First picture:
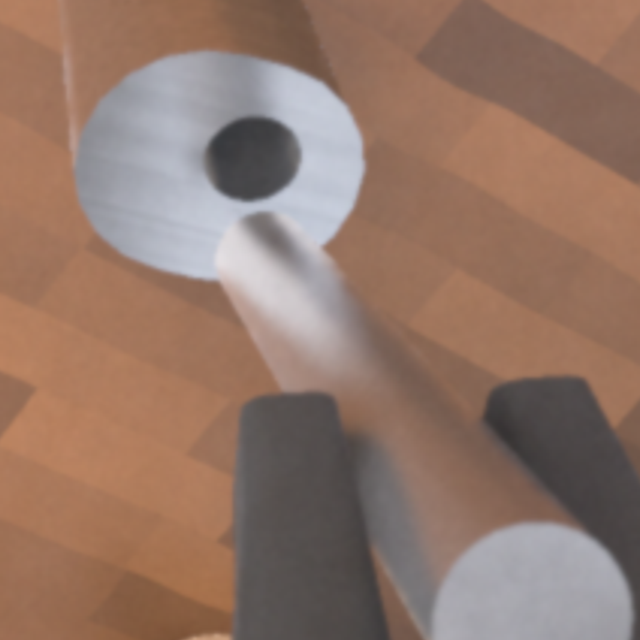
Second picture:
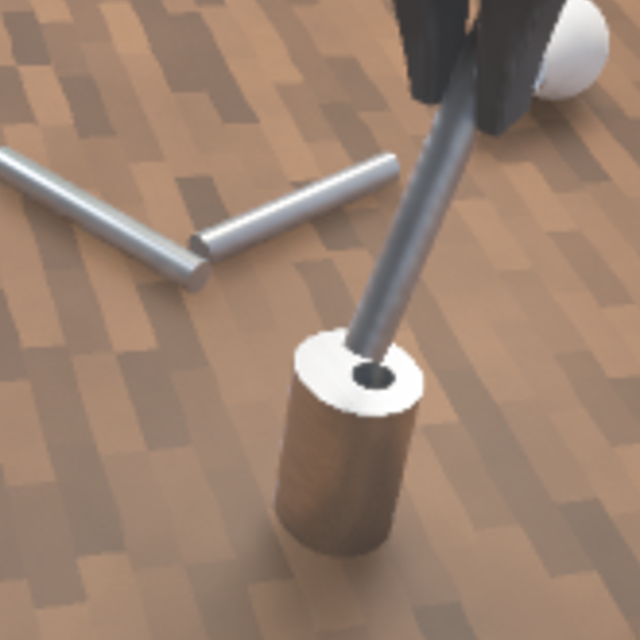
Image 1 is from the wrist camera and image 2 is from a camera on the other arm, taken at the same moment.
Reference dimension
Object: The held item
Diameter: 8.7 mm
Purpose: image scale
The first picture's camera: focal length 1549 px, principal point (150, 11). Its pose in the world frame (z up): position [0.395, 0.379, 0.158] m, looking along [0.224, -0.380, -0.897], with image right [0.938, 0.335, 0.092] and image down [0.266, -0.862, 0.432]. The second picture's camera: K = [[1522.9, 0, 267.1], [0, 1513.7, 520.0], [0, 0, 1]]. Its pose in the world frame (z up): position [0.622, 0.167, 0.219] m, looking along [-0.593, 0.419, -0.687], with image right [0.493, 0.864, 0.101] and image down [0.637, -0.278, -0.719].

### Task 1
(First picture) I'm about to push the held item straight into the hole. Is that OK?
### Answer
No. Swing the held item's rear end 6° left and 22° to the far side, pivoting on its tip. Move the held item 1.4 mm right and 4.9 mm to the near side. Then slide it straight in.
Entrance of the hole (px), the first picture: (252, 159)
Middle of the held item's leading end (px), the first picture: (265, 260)
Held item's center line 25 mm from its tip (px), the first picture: (321, 336)
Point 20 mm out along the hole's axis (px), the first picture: (290, 289)
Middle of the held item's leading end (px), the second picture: (363, 351)
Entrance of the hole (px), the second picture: (373, 376)
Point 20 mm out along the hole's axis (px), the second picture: (389, 291)
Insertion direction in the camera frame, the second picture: [-0.10, 0.72, 0.69]
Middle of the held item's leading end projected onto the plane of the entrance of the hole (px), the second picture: (357, 386)
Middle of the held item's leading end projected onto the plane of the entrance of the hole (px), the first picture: (250, 206)
